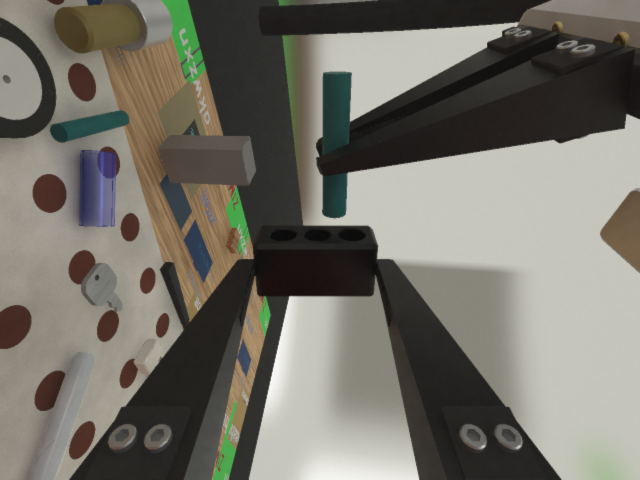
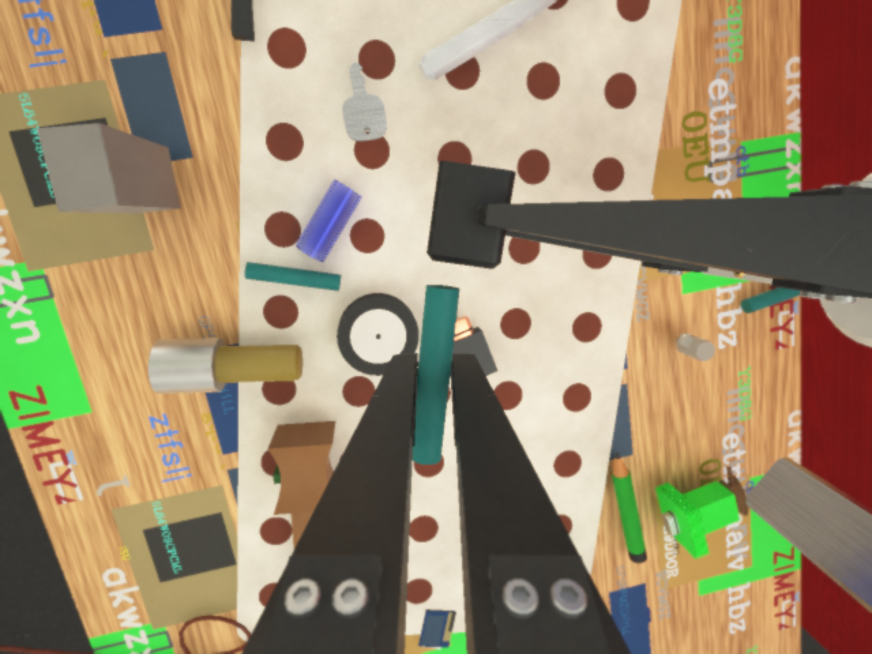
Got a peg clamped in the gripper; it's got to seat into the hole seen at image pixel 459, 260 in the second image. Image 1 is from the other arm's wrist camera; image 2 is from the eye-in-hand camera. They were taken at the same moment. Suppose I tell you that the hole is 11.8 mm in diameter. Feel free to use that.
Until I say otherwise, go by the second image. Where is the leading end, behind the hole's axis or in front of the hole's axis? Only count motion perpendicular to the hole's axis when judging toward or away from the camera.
in front
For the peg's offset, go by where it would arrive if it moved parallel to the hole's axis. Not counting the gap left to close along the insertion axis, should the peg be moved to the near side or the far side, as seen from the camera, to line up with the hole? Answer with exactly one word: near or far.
far
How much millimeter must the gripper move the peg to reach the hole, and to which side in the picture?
4.1 mm to the right
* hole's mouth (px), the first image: (317, 234)
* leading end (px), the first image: (334, 212)
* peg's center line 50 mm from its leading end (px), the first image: (336, 94)
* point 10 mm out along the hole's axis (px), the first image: (317, 214)
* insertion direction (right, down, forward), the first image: [0.00, 0.89, 0.45]
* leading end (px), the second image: (442, 286)
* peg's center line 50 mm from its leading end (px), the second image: (427, 435)
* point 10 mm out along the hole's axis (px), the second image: (455, 290)
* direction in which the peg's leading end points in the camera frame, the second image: [0.10, -0.98, -0.17]
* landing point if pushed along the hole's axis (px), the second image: (446, 259)
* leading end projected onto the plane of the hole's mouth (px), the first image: (333, 229)
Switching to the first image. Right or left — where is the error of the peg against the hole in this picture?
Right
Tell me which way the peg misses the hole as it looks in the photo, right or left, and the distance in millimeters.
Right, 7.3 millimeters
